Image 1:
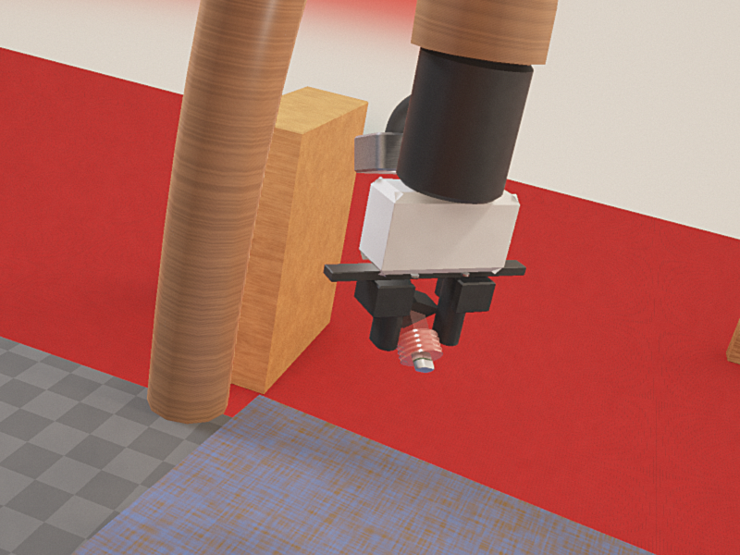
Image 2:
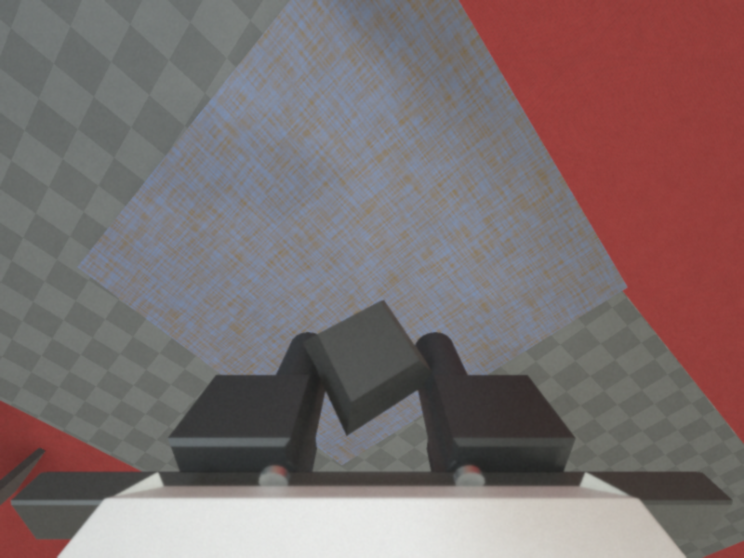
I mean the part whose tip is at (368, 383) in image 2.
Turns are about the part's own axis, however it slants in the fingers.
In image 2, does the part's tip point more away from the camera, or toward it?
Away
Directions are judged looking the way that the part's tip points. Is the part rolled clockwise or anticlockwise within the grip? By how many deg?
Anticlockwise, 30°
